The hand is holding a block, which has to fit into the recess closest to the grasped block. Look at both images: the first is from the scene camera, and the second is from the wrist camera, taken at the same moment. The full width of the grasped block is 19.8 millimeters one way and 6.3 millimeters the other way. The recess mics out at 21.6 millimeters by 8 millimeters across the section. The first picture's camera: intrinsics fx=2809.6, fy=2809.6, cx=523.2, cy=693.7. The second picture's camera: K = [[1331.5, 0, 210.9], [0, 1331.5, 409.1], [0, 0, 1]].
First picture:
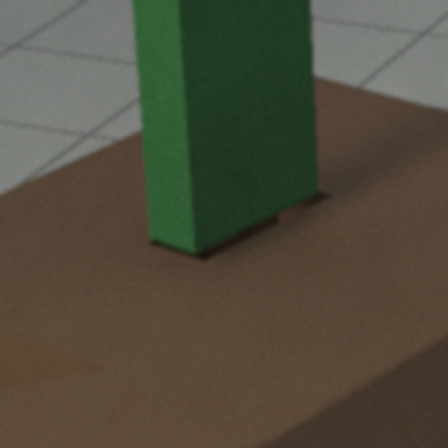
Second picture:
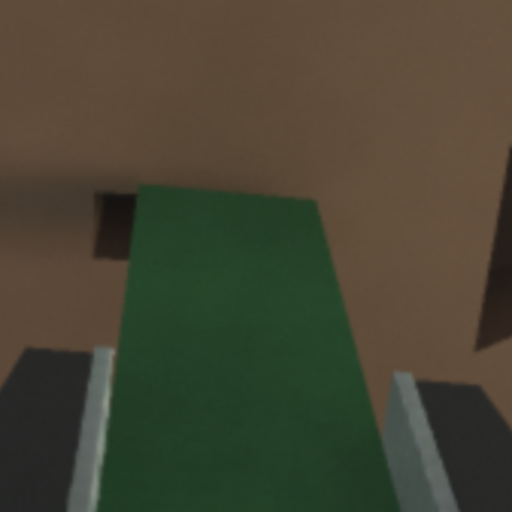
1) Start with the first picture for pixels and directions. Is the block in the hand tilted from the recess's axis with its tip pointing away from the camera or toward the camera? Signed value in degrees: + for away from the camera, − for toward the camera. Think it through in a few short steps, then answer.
If it were straight, the block would be seen about 67° from end-on
It's seen about 67° from end-on
Its rear end leans 67 - 67 = 0°
So: 0
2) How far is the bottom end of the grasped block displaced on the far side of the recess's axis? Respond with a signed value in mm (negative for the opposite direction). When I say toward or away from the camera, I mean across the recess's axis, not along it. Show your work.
The first picture: tip at [236, 222], recess at [242, 218]
The second picture: tip at [224, 215], recess at [187, 231]
Let g be the gap along the axis, d the offset away from the first picture's camera, and s the offset to the right in the first picture
s ≈ -0.6 mm
In the first picture it looks -0.3 mm out along the axis: 0.92 g + 0.39 d = -0.3
In the second picture it looks 4.2 mm across the axis (right is positive): -0.78 d - 0.62 s = 4.2
Solving: g = 1.8 mm, d = -4.9 mm
So: -4.9
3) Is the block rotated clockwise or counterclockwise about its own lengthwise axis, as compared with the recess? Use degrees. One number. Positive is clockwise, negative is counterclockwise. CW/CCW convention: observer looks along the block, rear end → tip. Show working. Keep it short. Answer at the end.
Across its tip, its midline runs from [221, 217] to [251, 227]
Matched to the recess, that would run from [220, 217] to [252, 226]
So it's rolled about 1° clockwise
So: 1
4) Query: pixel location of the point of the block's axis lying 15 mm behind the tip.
[228, 86]
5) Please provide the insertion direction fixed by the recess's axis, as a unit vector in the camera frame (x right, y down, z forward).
[0.00, 0.84, 0.54]
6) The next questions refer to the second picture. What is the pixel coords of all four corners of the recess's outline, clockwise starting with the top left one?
[94, 191], [283, 204], [276, 270], [92, 258]
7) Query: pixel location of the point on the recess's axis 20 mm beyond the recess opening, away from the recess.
[186, 295]
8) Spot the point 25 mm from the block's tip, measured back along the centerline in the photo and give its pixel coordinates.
[230, 296]
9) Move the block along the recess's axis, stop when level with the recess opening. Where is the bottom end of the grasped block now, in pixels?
[224, 211]
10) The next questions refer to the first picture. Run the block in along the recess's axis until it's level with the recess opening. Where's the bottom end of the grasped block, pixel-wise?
[237, 237]
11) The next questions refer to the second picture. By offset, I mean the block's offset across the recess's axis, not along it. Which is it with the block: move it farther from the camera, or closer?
Move it farther from the camera, 2.4 mm.
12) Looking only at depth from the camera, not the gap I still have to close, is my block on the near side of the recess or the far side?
It's on the near side.
